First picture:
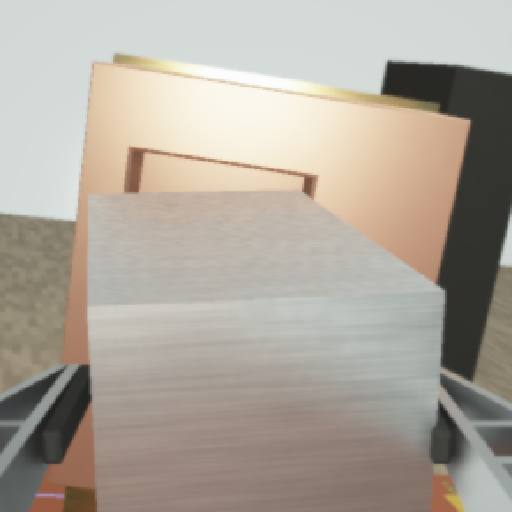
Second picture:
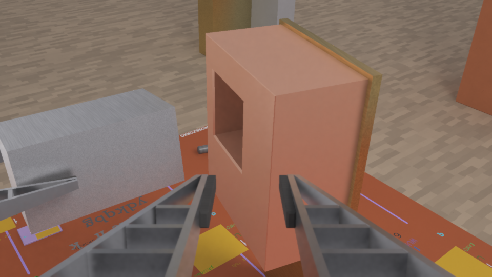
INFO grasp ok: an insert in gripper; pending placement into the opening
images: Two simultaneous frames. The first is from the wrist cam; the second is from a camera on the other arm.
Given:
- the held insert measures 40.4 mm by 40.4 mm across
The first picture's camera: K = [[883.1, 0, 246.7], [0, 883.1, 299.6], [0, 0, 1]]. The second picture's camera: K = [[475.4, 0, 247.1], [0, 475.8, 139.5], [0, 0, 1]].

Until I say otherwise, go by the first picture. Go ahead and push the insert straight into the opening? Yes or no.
No. Tilt the insert's tail end 10 deg left, pivoting on its tip. Turn it 9 deg clockwise, as seen from its tail end. Shift the insert 1.2 mm right and 0.7 mm up in the image. Then slide it straight in.
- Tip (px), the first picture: (196, 293)
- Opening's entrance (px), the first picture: (210, 253)
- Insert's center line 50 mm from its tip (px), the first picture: (236, 385)
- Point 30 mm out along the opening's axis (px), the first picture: (204, 282)
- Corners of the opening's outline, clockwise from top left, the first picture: (132, 150), (313, 178), (284, 350), (111, 325)
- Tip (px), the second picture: (163, 132)
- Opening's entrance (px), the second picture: (226, 120)
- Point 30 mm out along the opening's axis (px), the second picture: (174, 130)
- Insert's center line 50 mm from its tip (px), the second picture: (67, 160)
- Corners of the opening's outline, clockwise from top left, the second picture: (212, 70), (242, 102), (241, 171), (213, 135)
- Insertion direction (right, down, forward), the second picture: [0.91, -0.19, 0.36]
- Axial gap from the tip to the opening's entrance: 36.1 mm
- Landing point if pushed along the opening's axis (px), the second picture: (225, 120)
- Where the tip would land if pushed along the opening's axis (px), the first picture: (205, 256)
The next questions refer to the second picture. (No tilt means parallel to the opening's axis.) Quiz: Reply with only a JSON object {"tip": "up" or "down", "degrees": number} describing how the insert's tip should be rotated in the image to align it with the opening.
{"tip": "down", "degrees": 5}
